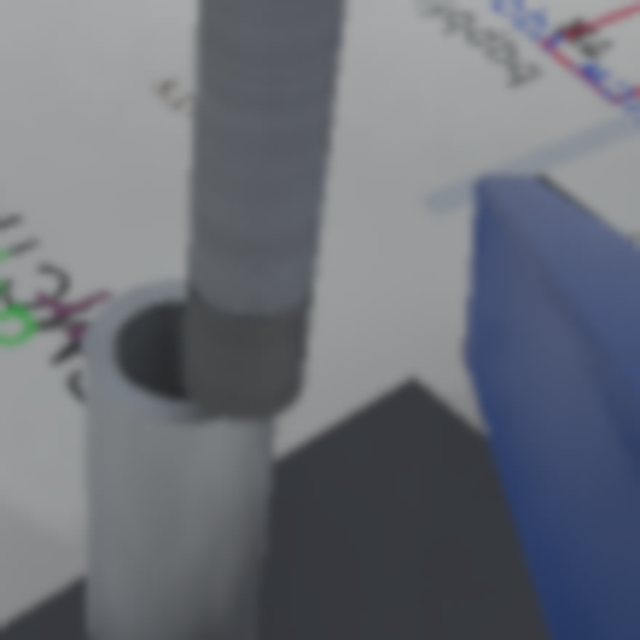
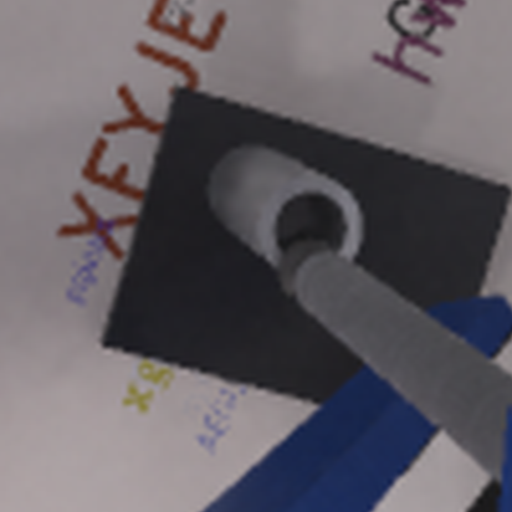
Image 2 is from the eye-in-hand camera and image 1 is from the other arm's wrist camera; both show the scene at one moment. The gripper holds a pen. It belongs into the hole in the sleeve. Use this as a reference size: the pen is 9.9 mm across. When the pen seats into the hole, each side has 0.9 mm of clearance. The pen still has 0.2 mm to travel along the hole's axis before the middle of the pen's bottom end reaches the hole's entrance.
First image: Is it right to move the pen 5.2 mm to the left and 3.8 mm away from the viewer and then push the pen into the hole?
Yes. It's already straight, so go ahead.
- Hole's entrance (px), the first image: [182, 349]
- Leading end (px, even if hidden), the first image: [242, 385]
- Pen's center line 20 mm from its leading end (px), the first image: [256, 203]
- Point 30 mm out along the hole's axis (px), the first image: [192, 63]
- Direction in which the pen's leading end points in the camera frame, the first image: [0.03, 0.71, 0.70]
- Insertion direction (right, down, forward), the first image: [0.04, 0.71, 0.70]
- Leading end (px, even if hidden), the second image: [307, 269]
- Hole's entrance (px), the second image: [310, 229]
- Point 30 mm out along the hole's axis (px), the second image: [358, 260]
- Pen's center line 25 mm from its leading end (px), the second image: [345, 298]
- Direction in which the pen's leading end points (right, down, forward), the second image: [-0.04, -0.30, 0.95]
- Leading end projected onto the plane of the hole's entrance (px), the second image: [307, 268]
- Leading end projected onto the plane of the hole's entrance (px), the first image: [242, 386]
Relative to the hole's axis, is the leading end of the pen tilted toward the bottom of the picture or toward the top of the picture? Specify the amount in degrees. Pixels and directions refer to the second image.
0 degrees
